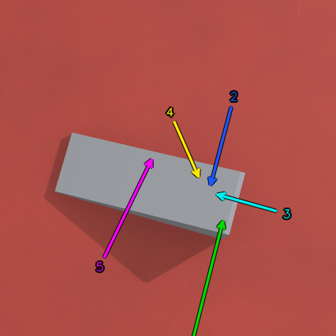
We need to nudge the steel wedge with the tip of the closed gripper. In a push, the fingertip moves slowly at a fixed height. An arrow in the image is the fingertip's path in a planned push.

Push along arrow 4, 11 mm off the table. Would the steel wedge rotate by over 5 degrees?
Yes.
